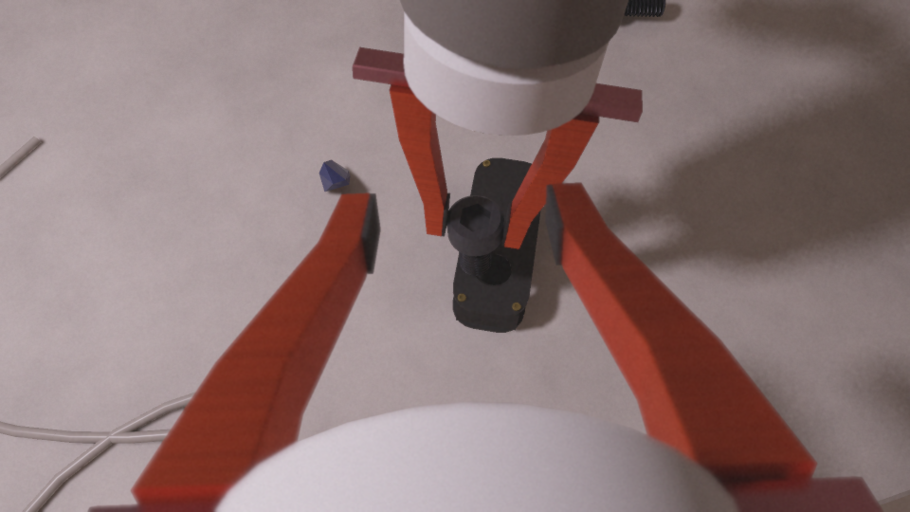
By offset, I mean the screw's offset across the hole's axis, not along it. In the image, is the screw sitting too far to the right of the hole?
No
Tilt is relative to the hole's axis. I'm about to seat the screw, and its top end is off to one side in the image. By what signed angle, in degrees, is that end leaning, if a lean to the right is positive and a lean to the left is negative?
-2.6°
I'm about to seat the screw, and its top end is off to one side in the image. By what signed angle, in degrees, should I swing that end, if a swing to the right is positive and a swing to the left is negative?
2.6°
